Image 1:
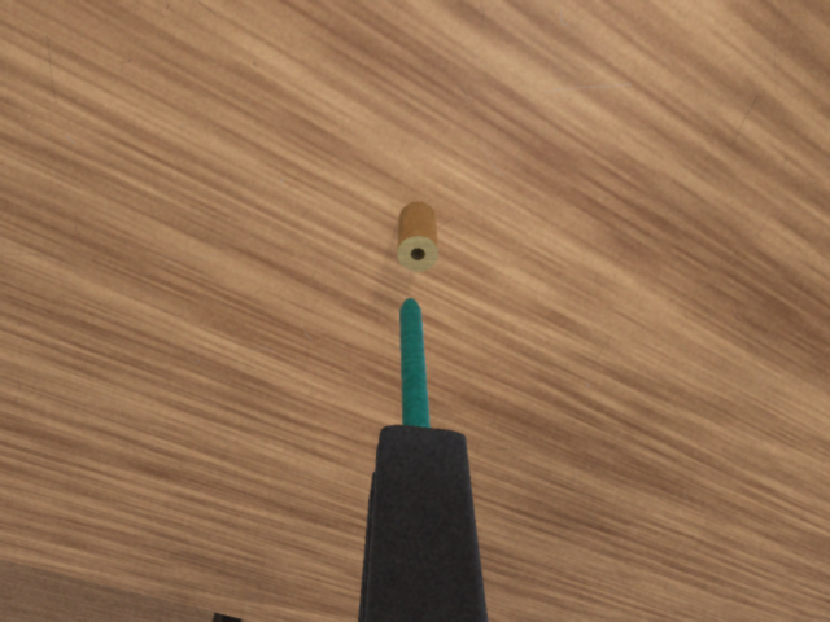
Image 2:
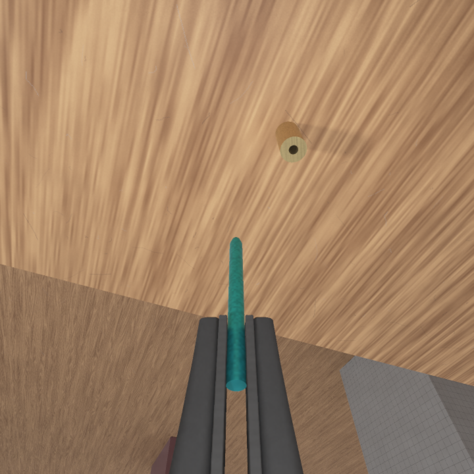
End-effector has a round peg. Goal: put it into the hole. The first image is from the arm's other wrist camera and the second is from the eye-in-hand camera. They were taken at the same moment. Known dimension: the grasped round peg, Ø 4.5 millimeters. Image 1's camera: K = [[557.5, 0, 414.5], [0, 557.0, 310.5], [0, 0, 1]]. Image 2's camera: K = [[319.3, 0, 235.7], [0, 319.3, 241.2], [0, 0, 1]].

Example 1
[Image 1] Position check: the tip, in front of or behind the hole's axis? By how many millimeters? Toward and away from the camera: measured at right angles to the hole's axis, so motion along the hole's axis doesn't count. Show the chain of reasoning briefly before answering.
Image 1: tip at x=410, y=303, hole at x=417, y=254
Image 2: tip at x=236, y=240, hole at x=293, y=149
Let g be the gap along the axis, d the offset away from image 1's camera, and s the offset to the right in image 1
s ≈ -2.0 mm
In image 1 it looks 10.2 mm out along the axis: 0.52 g + 0.86 d + 0.01 s = 10.2
In image 2 it looks -30.4 mm across the axis (right is positive): 0.96 d + 0.3 s = -30.4
Solving: g = 71.0 mm, d = -31.0 mm
So: in front, 31.0 mm

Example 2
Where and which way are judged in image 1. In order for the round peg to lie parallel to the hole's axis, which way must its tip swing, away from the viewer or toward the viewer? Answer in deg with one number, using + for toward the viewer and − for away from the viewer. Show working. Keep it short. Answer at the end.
Tip at x=410, y=303
30 mm back along its center line: x=415, y=411
If it were straight, that would be at x=408, y=411
The difference has a component of 0.9 px away from the viewer
At about 4.19 px/mm, that's 0.9 / 4.19 = 0.2 mm
Its rear end leans asin(0.2 / 30) = 0° that way
So: 0

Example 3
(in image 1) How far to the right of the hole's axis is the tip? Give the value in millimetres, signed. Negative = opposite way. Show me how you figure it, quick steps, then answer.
Tip at x=410, y=303, hole at x=417, y=254
Gap along the axis ≈ 71.7 mm
Pushed straight in, it lands at x=411, y=167
Its miss has a component of 6.1 px to the left
Scale that way ≈ 3.05 px/mm
Offset = 6.1 / 3.05 = 2.0 mm
So: -2.0
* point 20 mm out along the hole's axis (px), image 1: x=418, y=286
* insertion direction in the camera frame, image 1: [0.00, -0.60, 0.80]
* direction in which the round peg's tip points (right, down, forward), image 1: [-0.04, -0.61, 0.80]
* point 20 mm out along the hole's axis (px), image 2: x=299, y=165
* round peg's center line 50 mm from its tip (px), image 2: x=236, y=360
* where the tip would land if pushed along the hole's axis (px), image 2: x=236, y=161
